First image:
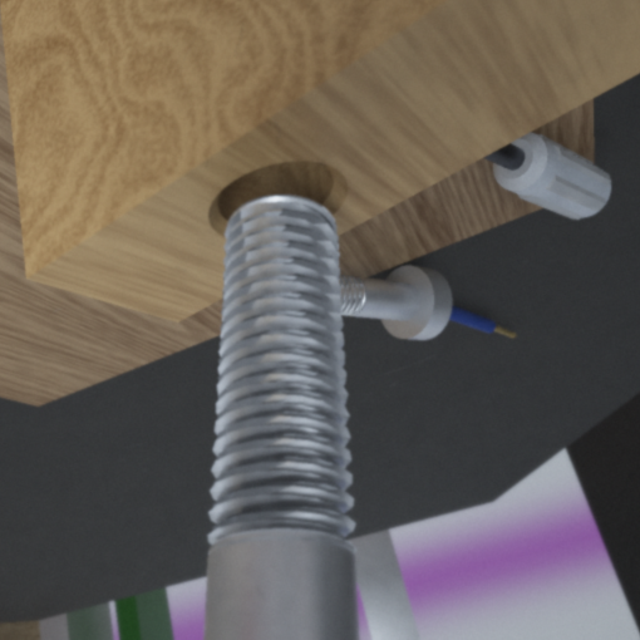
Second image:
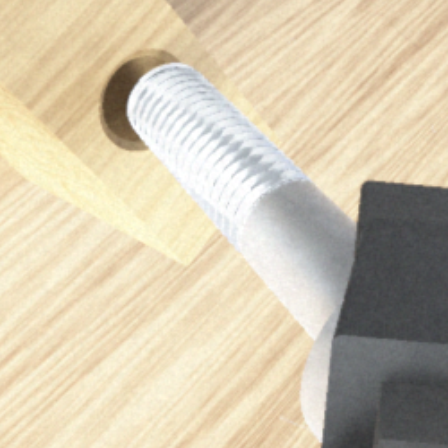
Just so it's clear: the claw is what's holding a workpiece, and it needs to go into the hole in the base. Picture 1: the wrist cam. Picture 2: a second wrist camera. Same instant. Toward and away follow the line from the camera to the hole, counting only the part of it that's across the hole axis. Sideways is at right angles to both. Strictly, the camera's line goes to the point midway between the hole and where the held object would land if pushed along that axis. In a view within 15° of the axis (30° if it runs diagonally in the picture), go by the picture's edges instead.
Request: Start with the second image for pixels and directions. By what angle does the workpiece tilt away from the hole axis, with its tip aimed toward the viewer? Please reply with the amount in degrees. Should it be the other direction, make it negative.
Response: -1

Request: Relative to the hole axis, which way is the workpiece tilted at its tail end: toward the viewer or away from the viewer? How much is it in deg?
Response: Toward, 1°

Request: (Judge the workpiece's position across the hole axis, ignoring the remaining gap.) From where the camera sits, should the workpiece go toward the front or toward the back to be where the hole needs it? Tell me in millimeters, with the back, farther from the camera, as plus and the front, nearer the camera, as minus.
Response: -2.5 mm

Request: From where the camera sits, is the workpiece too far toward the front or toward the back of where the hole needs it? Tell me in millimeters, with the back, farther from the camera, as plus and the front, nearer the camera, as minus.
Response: +2.5 mm

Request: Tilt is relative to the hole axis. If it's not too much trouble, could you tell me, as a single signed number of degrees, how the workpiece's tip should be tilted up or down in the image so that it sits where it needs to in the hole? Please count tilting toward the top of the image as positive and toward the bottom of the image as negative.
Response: -16°

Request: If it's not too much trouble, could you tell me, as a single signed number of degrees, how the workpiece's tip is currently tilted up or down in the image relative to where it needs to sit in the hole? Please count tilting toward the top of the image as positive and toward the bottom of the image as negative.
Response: +16°
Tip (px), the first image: [282, 229]
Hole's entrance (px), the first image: [278, 205]
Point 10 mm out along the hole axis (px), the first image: [296, 268]
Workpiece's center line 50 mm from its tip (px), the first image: [281, 613]
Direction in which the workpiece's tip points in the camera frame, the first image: [0.00, -0.84, 0.55]
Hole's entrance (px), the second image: [146, 100]
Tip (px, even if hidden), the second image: [165, 98]
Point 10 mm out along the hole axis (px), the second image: [175, 110]
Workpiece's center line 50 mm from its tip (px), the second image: [301, 243]
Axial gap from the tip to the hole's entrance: 2.1 mm
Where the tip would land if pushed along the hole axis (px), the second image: [159, 96]
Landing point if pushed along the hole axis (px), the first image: [278, 216]

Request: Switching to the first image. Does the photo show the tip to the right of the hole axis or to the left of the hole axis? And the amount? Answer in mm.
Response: Left, 0.4 mm
